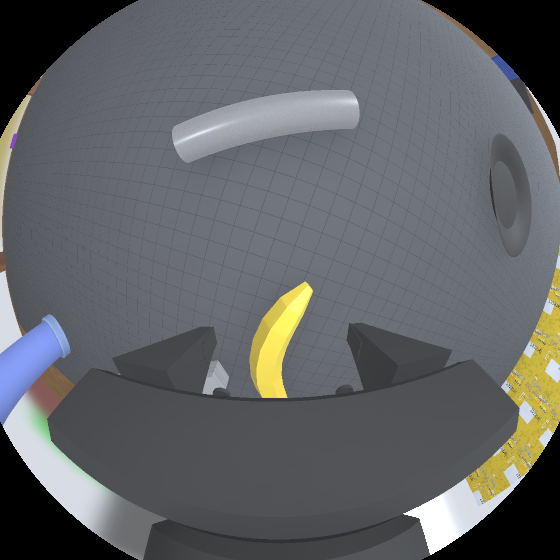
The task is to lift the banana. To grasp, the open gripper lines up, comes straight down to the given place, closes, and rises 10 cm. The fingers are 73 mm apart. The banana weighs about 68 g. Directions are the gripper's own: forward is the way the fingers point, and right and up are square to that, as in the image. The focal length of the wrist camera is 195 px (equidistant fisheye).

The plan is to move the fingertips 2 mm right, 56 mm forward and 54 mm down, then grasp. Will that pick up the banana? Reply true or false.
true
